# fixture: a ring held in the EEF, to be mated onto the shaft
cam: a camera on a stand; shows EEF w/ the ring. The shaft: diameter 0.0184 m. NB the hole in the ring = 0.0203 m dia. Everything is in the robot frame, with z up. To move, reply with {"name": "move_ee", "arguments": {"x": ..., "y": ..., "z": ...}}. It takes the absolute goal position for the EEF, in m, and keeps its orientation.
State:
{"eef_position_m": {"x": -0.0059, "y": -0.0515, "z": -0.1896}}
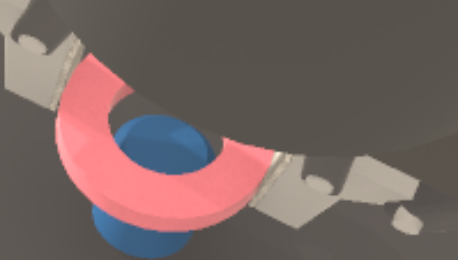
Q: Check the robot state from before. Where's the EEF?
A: {"x": -0.0059, "y": -0.0515, "z": -0.1896}

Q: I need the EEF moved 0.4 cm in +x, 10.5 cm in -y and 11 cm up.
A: {"name": "move_ee", "arguments": {"x": -0.0019, "y": -0.1565, "z": -0.0796}}
